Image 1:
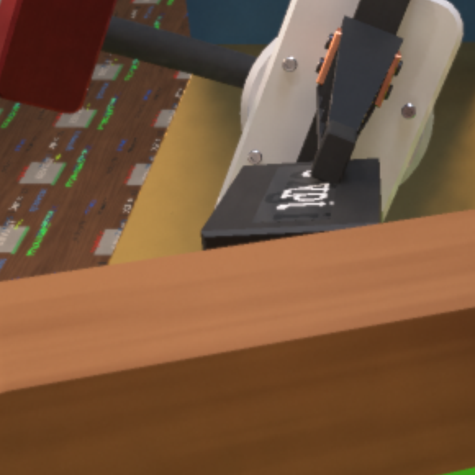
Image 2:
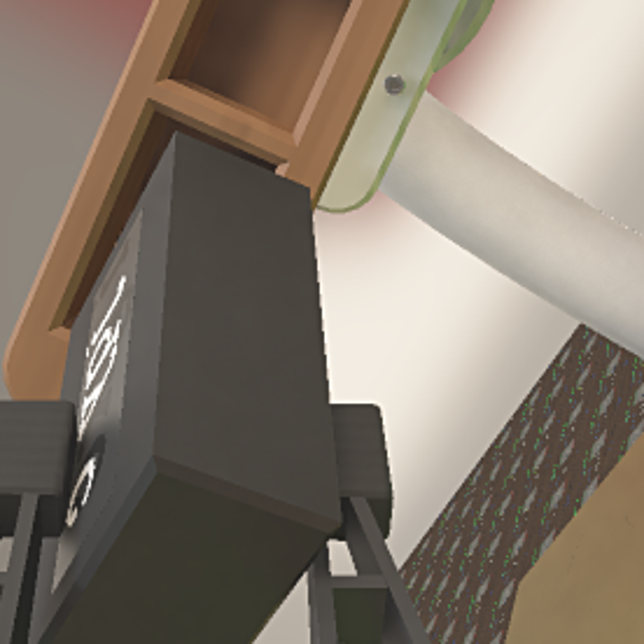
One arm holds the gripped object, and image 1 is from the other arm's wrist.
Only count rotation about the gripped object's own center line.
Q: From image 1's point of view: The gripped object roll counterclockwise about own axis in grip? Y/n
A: yes
